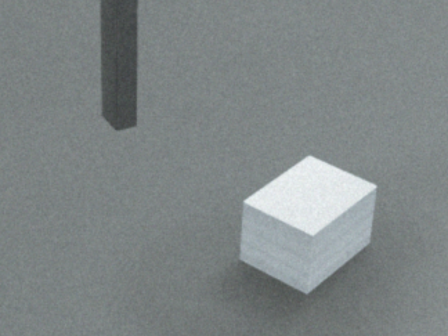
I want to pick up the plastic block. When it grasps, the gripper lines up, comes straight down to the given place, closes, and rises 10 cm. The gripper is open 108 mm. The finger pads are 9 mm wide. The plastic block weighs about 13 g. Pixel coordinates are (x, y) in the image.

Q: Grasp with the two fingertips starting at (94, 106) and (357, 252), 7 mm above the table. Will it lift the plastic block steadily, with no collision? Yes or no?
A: Yes
